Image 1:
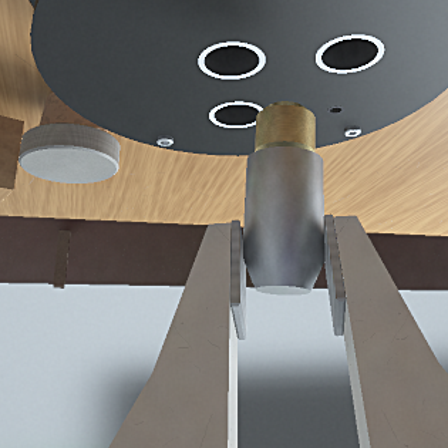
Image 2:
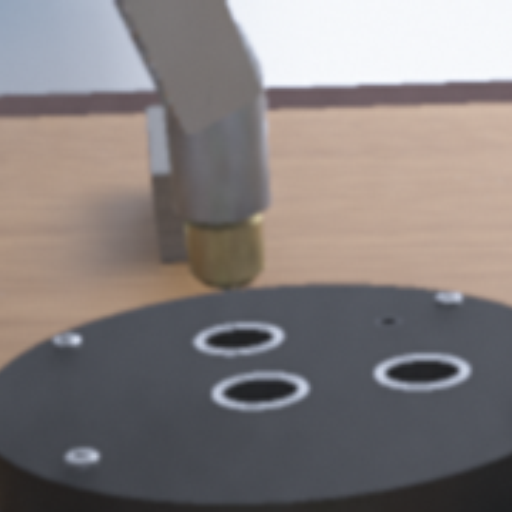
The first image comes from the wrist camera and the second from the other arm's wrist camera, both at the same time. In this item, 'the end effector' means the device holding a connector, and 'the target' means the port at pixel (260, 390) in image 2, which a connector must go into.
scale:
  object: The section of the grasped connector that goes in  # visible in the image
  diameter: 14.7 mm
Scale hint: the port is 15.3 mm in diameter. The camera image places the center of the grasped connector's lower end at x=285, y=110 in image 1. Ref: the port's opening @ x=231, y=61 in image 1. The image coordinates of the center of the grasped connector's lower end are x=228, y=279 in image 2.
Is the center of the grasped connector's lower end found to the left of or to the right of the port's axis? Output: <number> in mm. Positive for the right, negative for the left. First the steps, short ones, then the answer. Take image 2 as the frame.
Tip at x=228, y=279, port at x=260, y=390
Gap along the axis ≈ 17.7 mm
Pushed straight in, it lands at x=236, y=369
Its miss has a component of 21.6 px to the left
Scale that way ≈ 5.08 px/mm
Offset = 21.6 / 5.08 = 4.3 mm
Final answer: -4.3

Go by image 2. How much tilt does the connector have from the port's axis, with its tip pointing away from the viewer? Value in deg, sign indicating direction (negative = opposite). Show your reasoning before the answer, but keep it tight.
If it were straight, the connector would be seen about 74° from end-on
It's seen about 69° from end-on
Its back end leans 74 - 69 = 5° toward the viewer, so its tip points away from the viewer
Final answer: +5

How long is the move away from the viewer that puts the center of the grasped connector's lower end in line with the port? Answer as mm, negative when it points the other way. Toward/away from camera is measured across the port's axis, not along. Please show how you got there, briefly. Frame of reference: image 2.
Image 2: tip at x=228, y=279, port at x=260, y=390
Image 1: tip at x=285, y=110, port at x=231, y=61
Let g be the gap along the axis, d the offset away from image 2's camera, and s the offset to the right in image 2
s ≈ -4.3 mm
In image 2 it looks 21.0 mm out along the axis: 0.94 g + 0.34 d = 21.0
In image 1 it looks 13.2 mm across the axis (right is positive): 1.0 d - 0.07 s = 13.2
Solving: g = 17.7 mm, d = 12.9 mm
Final answer: -12.9

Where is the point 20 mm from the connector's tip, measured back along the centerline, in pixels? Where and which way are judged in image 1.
x=284, y=185

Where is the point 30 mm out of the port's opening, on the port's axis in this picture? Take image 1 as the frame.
x=235, y=162

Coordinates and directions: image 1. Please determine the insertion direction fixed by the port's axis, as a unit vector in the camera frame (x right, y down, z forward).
[-0.03, -0.90, 0.44]

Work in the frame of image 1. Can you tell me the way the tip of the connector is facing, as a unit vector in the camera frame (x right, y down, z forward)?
[0.06, -0.90, 0.43]

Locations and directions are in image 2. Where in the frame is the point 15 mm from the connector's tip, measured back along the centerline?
x=221, y=199

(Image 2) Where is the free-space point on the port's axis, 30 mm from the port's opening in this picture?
x=246, y=229

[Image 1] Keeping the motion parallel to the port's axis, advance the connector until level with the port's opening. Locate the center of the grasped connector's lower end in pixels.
x=280, y=52

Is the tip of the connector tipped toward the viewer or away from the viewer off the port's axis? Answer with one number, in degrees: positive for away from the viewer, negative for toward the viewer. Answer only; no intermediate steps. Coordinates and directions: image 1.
0
